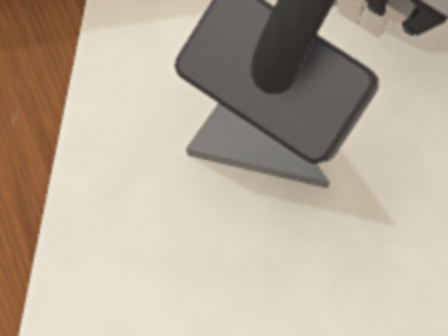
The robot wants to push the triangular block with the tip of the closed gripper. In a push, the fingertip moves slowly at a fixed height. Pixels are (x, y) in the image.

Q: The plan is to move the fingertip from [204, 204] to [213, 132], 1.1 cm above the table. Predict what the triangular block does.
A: It slides, and turns clockwise by about 35° (seen from above).

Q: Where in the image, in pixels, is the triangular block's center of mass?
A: [253, 135]

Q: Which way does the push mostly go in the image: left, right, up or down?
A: up
